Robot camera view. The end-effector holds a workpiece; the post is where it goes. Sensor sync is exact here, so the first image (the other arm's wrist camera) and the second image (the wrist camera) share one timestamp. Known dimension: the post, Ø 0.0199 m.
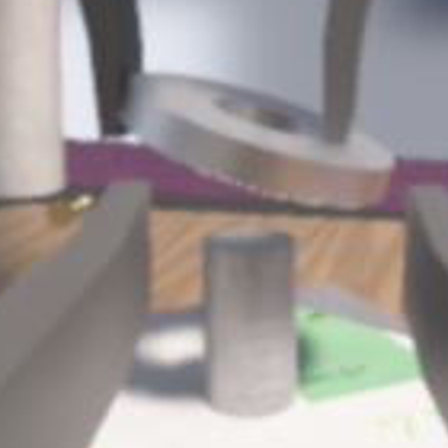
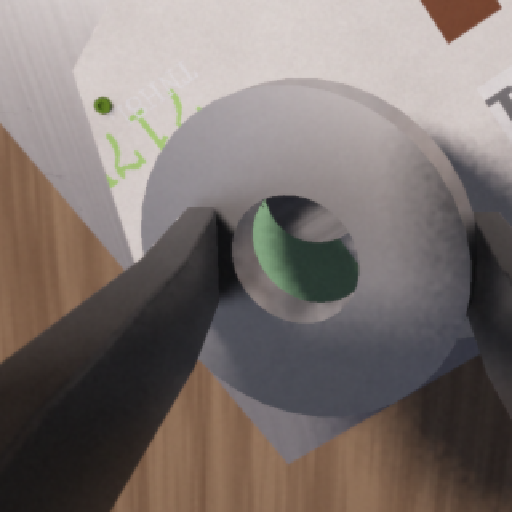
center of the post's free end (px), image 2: [317, 194]
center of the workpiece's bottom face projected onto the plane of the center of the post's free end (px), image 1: [252, 236]
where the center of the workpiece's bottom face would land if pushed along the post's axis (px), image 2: [315, 208]
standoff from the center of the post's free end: 1.80 cm
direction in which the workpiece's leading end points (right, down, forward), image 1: [-0.30, 0.93, 0.22]
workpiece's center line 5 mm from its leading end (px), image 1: [259, 130]
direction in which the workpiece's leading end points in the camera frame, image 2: [0.32, -0.27, 0.91]
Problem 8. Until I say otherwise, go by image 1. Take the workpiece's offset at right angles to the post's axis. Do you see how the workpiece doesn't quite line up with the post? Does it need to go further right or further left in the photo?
It needs to go further left.
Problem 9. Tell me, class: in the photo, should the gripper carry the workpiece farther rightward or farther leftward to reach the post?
It should carry it farther leftward.
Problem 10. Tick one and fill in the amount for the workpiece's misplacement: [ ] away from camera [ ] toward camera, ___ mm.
Away from camera, 2.7 mm
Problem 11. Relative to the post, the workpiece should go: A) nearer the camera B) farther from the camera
A
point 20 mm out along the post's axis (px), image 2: [312, 232]
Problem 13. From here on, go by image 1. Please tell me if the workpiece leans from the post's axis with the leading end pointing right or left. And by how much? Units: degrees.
18° left
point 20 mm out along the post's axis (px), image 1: [248, 145]
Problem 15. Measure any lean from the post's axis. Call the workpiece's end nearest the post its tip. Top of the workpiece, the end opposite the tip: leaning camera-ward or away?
Camera-ward
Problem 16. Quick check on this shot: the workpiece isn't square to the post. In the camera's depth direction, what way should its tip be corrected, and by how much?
Toward the camera, 4°
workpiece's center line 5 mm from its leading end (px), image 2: [300, 253]
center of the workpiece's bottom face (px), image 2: [311, 243]
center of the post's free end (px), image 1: [249, 239]
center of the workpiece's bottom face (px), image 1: [252, 152]
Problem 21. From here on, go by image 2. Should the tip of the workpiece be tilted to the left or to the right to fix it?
The tip should be tilted to the left.
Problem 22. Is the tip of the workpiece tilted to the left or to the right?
The tip is tilted to the right.
